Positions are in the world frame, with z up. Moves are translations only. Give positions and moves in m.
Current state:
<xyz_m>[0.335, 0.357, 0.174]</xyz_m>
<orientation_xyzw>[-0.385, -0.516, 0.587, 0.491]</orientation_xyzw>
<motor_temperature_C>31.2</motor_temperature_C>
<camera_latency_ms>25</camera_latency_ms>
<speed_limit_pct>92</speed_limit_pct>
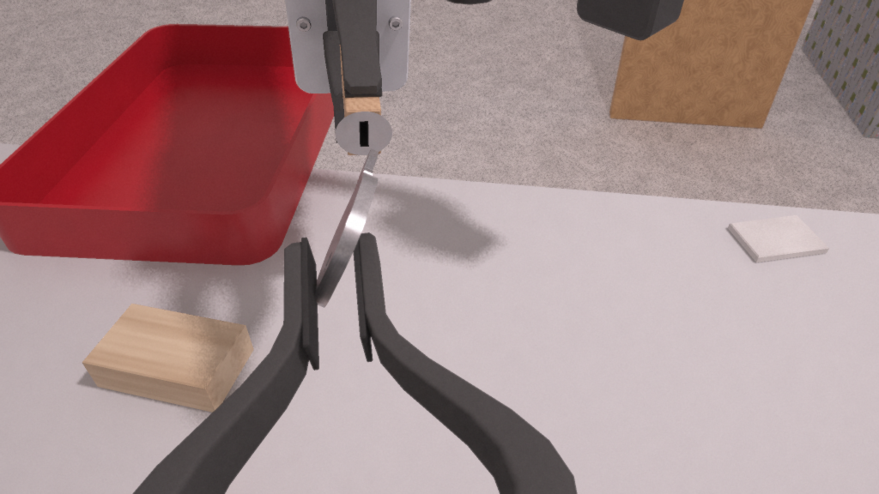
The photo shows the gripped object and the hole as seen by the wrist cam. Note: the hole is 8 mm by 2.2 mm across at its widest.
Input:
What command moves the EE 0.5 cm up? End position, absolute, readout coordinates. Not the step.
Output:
[0.335, 0.357, 0.179]
